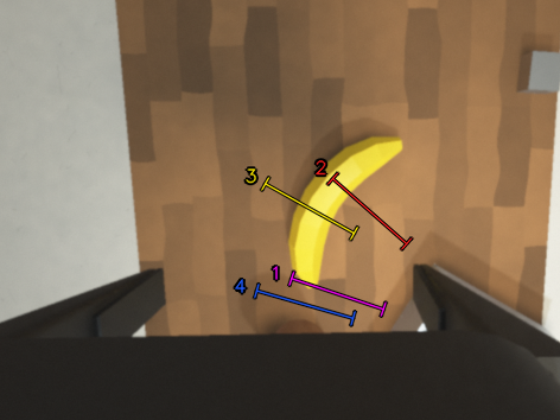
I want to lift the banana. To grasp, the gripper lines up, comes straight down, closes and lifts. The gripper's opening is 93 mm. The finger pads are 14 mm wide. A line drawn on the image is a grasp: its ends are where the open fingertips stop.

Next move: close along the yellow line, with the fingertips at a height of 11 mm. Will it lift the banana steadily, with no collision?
Yes.
